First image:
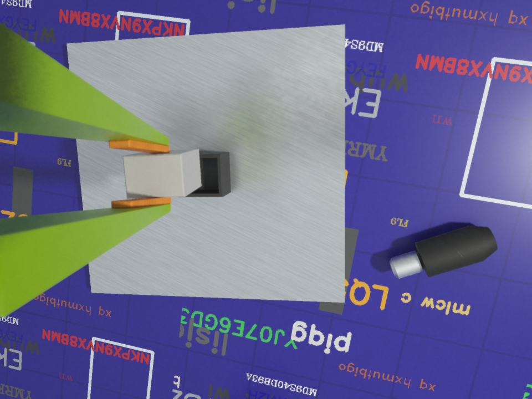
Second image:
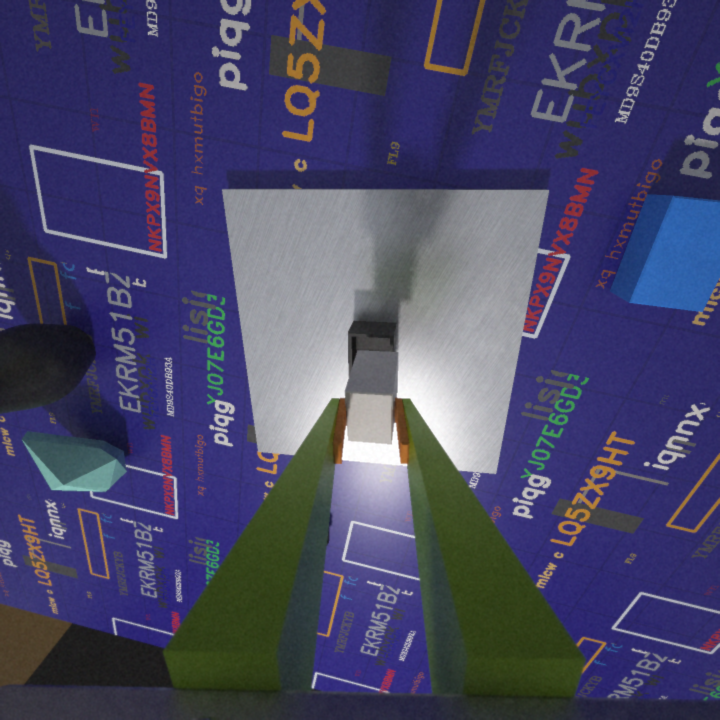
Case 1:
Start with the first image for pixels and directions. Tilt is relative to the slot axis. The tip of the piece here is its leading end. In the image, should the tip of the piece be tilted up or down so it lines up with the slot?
down
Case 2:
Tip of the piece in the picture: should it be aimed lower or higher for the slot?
lower
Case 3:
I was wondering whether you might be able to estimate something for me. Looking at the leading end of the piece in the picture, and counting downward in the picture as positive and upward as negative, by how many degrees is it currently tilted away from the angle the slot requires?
-2°
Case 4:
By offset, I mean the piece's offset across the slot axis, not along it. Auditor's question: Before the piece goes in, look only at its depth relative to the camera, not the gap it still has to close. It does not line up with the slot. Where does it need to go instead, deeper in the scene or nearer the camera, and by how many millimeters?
Nearer the camera, 1 mm
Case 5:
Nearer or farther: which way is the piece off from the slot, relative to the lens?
Farther
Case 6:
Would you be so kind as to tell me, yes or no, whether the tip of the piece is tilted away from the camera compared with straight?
Yes
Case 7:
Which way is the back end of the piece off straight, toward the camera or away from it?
Toward the camera, by 5°.
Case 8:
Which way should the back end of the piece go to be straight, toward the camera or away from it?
Away from the camera, by 5°.
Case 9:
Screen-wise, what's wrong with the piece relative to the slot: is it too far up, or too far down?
It's too far up on the screen.
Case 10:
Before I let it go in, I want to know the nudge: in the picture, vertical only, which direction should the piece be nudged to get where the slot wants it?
Down
